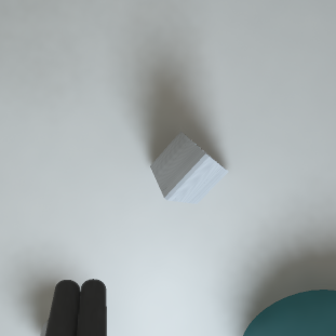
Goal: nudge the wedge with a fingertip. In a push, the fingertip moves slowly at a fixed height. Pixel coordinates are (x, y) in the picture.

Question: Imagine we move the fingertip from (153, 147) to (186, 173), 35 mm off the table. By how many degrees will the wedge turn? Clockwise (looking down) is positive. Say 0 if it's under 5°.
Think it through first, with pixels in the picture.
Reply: In the picture, it goes mostly right.
The center of mass is at (188, 171). Projected to the push's height, it's at (198, 184).
The push's line passes through the center of mass.
Pushing right, through the center of mass, slides it with almost no turn.
Answer: 0
